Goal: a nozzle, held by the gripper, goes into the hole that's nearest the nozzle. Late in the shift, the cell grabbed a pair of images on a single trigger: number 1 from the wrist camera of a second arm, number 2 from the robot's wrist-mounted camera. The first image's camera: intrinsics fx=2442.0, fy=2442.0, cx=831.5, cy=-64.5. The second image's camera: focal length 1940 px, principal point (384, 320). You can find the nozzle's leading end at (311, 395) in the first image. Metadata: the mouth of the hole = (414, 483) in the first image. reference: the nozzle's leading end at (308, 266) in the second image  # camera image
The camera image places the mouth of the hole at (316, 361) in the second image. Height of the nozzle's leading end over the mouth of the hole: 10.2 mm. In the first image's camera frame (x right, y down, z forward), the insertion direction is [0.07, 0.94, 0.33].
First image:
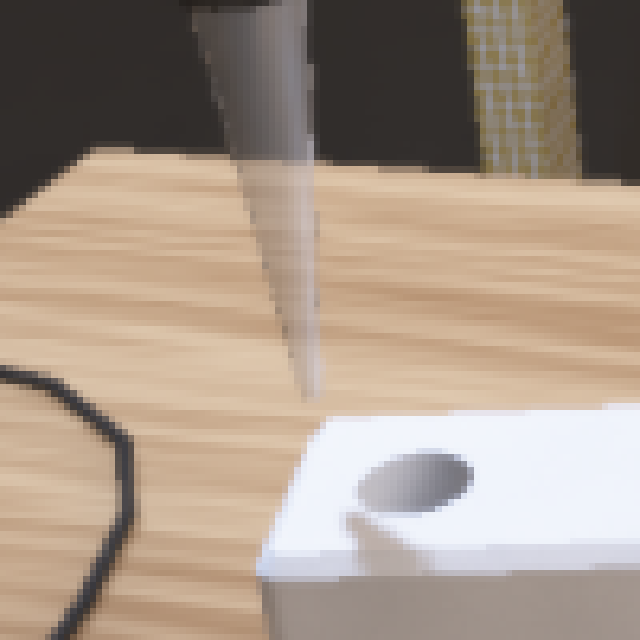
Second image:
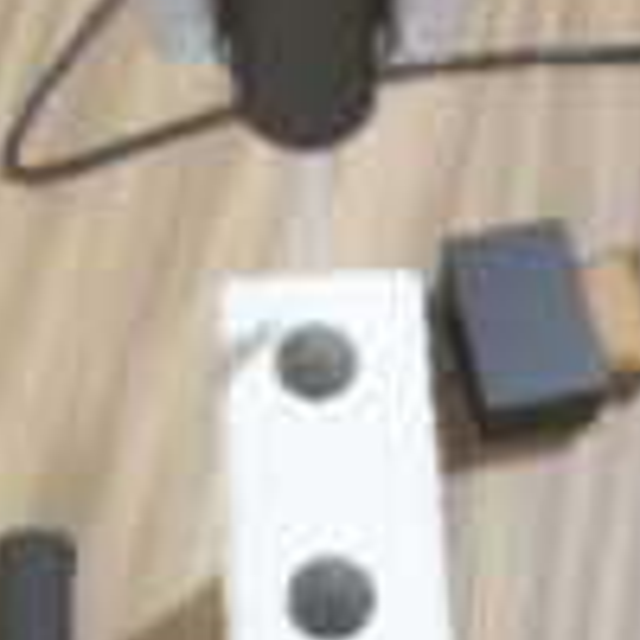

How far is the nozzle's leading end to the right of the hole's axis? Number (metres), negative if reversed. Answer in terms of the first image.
-0.0081

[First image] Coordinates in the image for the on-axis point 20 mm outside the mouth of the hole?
(388, 294)

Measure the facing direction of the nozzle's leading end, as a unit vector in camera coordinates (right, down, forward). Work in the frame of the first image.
[0.07, 0.94, 0.33]

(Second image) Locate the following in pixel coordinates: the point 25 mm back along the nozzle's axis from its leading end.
(306, 169)

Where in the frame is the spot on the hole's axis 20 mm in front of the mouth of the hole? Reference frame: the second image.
(315, 294)

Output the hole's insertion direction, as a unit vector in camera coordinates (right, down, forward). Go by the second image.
[-0.03, 0.40, 0.91]

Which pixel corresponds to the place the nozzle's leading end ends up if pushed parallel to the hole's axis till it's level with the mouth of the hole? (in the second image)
(308, 301)

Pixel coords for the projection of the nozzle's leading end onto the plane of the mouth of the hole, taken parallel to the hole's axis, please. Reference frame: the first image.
(326, 489)

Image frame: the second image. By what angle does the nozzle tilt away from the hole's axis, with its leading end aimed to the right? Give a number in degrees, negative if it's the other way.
0

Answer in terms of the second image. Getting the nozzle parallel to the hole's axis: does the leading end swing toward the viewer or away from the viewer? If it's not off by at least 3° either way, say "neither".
neither
